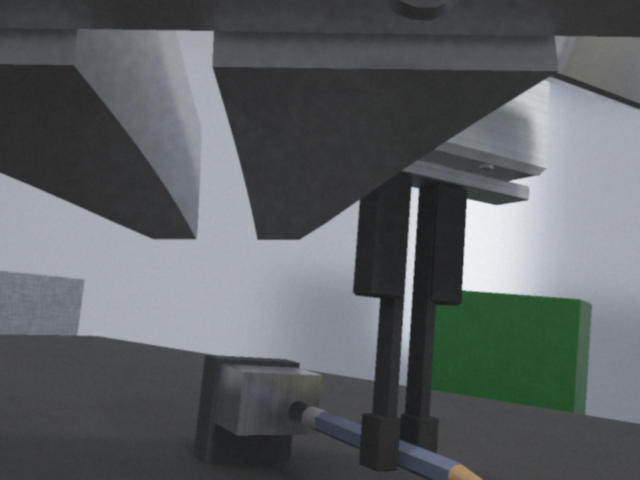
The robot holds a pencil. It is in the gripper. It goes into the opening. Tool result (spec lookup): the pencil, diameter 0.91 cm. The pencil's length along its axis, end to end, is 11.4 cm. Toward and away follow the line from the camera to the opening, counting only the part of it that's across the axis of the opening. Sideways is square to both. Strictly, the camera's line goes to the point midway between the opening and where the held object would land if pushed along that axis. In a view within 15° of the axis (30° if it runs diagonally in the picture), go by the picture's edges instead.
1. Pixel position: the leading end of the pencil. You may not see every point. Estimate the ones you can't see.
(309, 416)
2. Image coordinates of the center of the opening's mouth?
(298, 412)
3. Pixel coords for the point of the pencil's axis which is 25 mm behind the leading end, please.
(339, 429)
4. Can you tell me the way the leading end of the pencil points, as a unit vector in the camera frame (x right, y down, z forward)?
[-0.49, 0.04, 0.87]
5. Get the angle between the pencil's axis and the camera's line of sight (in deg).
31
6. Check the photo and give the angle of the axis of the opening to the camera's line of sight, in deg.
30
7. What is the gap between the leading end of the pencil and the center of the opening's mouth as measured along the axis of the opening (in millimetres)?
11.0
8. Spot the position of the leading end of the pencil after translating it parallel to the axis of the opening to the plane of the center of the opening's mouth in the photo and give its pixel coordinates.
(298, 412)
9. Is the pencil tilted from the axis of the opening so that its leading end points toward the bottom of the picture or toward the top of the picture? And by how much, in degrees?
0°
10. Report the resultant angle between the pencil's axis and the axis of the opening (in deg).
0
